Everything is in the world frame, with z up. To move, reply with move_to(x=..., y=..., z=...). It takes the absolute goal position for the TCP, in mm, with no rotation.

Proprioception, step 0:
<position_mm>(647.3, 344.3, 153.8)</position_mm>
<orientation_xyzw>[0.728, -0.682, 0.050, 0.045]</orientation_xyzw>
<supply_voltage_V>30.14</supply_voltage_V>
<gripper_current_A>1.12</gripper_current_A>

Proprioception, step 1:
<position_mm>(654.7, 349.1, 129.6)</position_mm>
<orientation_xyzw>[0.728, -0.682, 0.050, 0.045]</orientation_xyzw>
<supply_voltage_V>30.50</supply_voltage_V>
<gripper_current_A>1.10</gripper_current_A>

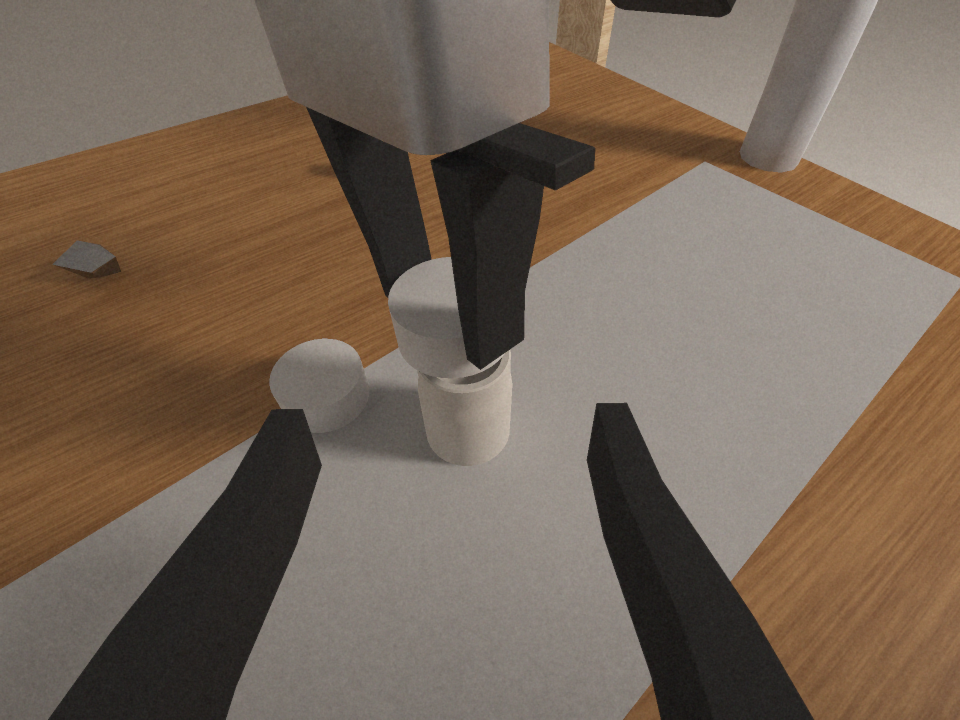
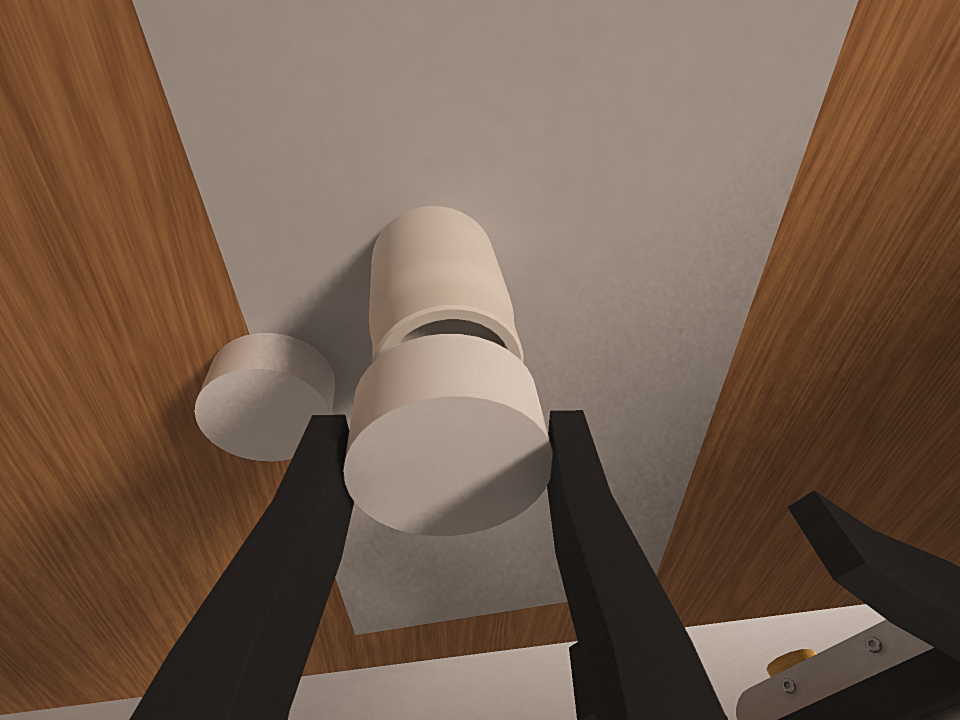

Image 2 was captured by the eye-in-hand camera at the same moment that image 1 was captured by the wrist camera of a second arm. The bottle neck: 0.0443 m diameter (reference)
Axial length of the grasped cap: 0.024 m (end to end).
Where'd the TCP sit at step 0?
(647.3, 344.3, 153.8)
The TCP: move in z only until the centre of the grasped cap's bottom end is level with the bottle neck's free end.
move_to(x=654.7, y=349.1, z=117.0)
